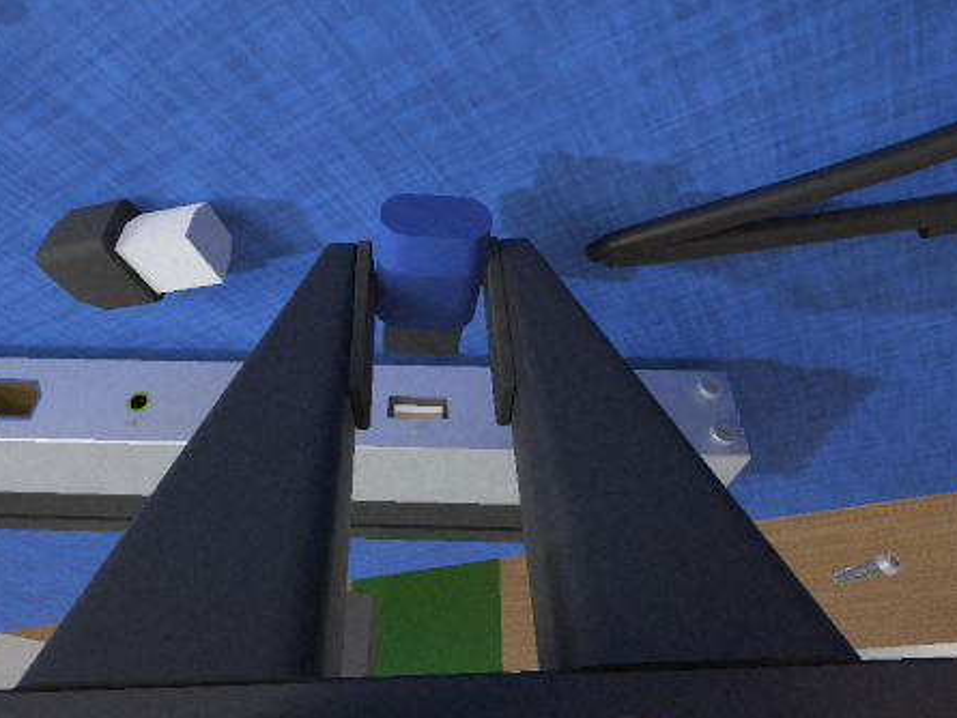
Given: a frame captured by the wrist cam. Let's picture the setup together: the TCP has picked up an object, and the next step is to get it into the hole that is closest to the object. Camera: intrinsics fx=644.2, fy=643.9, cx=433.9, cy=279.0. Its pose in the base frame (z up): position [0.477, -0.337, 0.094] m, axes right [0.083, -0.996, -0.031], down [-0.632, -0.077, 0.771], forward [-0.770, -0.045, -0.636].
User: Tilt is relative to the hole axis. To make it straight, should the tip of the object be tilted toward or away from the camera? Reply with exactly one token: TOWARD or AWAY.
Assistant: AWAY

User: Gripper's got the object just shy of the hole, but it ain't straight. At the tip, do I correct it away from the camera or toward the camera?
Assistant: Away

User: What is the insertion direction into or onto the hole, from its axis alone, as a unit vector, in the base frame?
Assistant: [-1.00, -0.10, 0.00]

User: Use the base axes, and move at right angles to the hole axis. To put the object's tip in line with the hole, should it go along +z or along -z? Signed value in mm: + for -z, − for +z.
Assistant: +5.7

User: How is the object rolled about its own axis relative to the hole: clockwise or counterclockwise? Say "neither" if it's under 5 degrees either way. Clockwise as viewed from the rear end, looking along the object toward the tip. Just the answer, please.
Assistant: neither

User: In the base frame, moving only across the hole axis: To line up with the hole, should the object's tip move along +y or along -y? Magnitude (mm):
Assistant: 1.9 mm +y

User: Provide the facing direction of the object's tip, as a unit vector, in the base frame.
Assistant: [-1.00, 0.01, 0.06]

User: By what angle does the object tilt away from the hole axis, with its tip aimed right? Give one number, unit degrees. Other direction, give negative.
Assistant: -7

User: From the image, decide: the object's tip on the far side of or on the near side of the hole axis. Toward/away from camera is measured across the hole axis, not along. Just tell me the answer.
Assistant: Near side

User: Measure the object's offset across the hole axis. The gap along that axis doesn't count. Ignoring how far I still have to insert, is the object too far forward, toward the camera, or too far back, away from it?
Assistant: It's too far forward.

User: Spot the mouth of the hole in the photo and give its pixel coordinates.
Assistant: (417, 407)

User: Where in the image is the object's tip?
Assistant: (420, 342)

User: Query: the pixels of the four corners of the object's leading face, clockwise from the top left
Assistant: (382, 328), (456, 331), (457, 355), (382, 353)

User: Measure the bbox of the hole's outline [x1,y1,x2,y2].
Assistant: [386, 395, 448, 419]

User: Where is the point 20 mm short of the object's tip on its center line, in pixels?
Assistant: (429, 272)

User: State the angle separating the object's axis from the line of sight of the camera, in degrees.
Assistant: 38

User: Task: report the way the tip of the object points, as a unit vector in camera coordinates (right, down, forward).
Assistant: [-0.10, 0.68, 0.73]

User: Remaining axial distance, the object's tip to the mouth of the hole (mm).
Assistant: 37.1 mm
